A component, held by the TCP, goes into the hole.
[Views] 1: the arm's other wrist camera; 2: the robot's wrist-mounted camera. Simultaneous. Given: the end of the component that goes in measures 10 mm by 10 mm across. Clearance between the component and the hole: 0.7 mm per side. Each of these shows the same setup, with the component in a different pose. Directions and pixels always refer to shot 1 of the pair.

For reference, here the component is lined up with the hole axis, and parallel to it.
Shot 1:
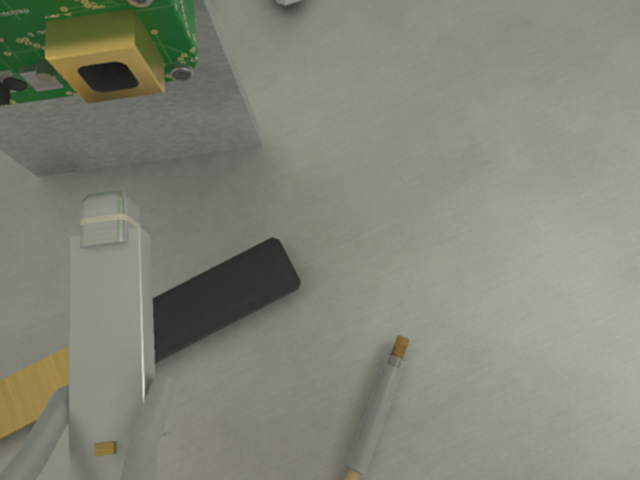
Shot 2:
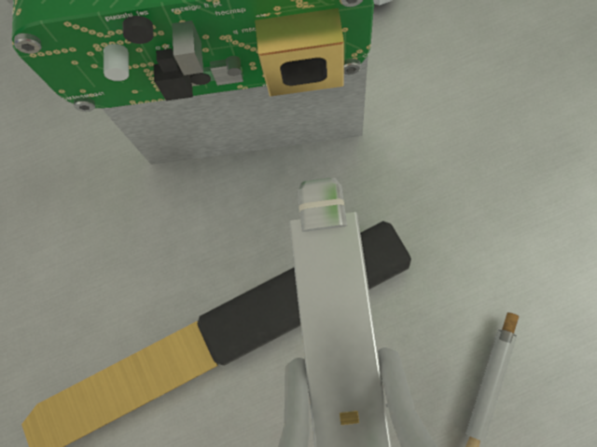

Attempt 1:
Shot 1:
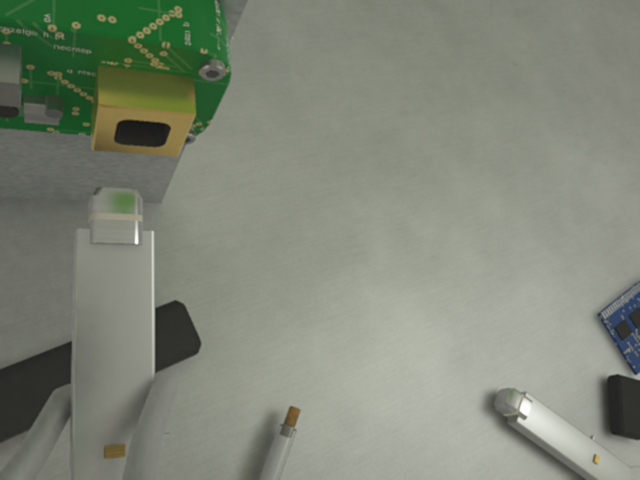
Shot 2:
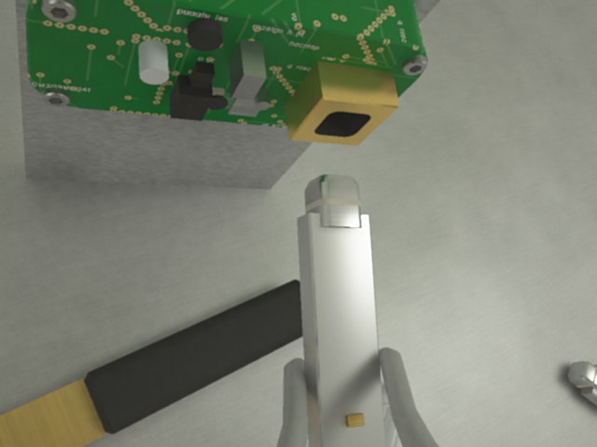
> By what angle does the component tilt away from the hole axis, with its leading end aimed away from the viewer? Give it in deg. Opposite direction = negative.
-9

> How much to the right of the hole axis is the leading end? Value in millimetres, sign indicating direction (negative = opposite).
-5.9
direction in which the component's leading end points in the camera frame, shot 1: [-0.05, -0.98, 0.18]
